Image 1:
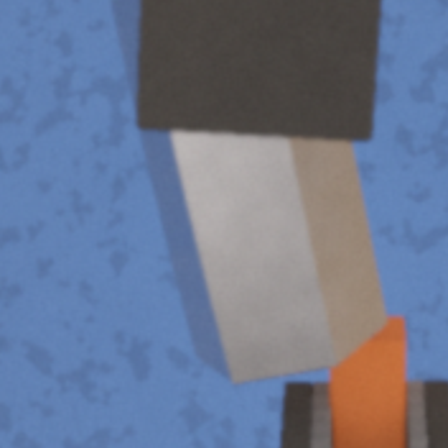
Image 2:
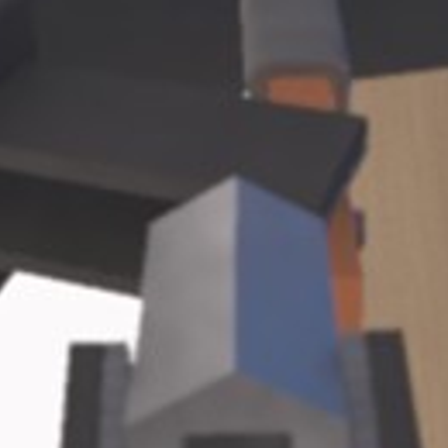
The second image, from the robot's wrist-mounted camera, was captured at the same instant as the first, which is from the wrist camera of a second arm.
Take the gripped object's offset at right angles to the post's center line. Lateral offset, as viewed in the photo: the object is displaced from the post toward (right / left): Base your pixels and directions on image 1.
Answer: Left

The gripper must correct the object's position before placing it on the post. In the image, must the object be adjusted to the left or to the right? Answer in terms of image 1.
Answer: To the right

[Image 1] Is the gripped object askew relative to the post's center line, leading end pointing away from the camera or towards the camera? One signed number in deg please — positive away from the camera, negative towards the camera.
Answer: 1

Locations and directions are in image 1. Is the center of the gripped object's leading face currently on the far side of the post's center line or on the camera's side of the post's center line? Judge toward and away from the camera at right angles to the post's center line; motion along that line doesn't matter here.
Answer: Camera's side

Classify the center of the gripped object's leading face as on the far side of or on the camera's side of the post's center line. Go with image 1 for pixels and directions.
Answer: Camera's side

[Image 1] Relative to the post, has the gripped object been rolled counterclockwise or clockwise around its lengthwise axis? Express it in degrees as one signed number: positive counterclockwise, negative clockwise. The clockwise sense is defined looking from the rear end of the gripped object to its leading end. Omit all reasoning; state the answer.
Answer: 0

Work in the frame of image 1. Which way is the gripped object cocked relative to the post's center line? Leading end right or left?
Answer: Right

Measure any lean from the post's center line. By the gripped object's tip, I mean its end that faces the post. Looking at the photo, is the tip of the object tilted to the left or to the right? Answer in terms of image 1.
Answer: To the right.
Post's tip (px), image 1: [367, 328]
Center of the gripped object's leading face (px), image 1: [291, 342]
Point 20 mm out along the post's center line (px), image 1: [365, 170]
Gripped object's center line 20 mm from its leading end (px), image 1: [252, 174]
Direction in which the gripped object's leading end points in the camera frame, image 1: [0.18, 0.94, 0.28]
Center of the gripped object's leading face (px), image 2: [238, 265]
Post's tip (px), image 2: [324, 309]
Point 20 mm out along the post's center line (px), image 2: [338, 423]
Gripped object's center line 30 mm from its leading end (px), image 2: [238, 405]
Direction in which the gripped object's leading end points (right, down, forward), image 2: [-0.02, -0.40, 0.92]
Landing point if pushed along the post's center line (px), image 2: [237, 254]
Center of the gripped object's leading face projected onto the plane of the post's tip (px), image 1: [292, 359]
